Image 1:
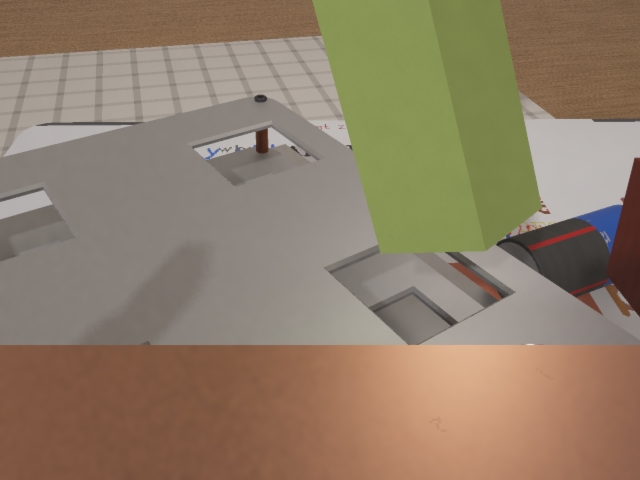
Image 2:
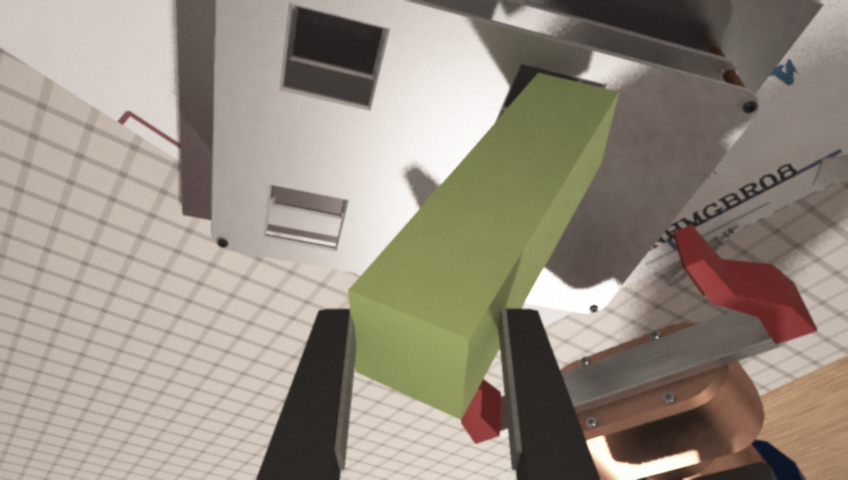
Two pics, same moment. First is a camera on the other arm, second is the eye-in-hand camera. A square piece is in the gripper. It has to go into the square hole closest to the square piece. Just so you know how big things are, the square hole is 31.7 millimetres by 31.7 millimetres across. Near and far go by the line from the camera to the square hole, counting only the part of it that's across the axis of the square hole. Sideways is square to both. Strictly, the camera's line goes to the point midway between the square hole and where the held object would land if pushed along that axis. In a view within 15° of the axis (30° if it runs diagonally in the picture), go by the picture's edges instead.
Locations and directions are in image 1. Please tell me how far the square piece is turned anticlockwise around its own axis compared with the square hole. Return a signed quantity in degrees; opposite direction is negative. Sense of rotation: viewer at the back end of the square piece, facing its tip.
15
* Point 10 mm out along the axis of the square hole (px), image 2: [549, 128]
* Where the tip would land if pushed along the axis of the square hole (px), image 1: [452, 276]
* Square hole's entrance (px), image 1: [417, 279]
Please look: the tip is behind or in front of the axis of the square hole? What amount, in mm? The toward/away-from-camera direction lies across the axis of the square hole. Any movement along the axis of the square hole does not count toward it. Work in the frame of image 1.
Behind, 3 mm
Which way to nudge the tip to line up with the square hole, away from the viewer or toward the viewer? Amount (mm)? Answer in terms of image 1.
Toward, 3 mm
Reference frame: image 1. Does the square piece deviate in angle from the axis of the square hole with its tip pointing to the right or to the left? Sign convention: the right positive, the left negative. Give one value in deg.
22
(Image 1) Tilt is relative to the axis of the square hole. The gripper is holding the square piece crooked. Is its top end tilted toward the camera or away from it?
away
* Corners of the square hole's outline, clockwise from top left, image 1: [328, 268], [421, 228], [510, 291], [412, 343]
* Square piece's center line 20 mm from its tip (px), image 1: [441, 149]
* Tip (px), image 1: [461, 230]
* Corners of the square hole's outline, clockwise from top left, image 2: [521, 65], [603, 86], [566, 153], [491, 136]
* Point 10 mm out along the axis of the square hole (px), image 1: [422, 247]
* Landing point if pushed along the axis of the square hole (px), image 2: [564, 96]
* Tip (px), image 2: [570, 119]
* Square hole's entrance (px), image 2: [545, 112]
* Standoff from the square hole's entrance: 14 mm
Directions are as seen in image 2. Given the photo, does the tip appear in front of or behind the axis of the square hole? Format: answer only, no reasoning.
In front
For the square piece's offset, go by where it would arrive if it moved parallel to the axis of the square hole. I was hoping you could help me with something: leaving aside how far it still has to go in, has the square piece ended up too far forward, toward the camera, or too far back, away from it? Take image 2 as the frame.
forward
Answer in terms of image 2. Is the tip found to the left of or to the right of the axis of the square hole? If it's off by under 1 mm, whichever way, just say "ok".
Right
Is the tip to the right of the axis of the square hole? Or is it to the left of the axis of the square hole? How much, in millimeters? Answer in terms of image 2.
Right, 8 mm
